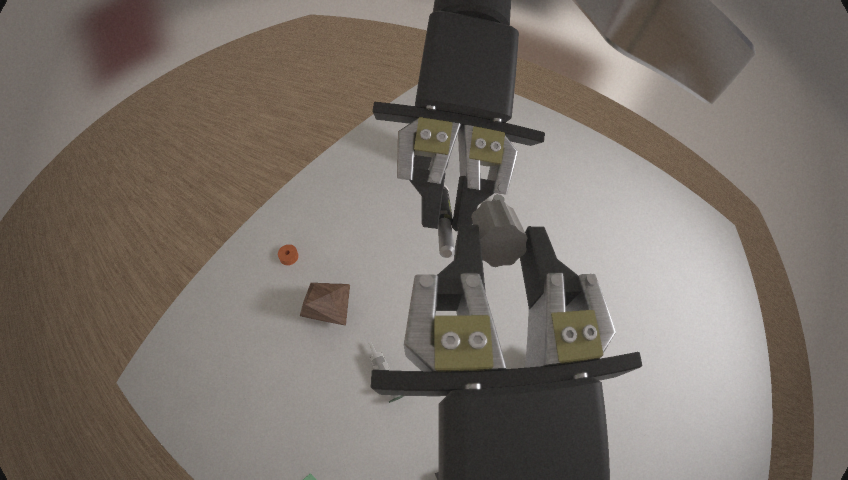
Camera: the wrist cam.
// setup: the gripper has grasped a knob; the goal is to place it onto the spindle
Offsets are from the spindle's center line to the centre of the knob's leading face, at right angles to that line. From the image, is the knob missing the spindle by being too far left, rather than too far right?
No
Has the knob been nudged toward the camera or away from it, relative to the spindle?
Toward it
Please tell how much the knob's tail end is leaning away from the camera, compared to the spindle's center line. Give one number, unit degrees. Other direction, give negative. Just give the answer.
0
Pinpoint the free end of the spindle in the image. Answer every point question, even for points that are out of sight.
[447, 253]
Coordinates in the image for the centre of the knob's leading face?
[493, 219]
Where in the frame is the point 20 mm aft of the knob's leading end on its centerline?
[502, 245]
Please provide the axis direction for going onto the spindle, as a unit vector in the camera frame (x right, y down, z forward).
[0.00, -0.56, 0.83]
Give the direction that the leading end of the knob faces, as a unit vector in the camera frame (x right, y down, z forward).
[0.02, -0.56, 0.83]
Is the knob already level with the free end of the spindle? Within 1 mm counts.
yes
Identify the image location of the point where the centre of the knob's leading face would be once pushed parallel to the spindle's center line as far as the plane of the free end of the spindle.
[493, 219]
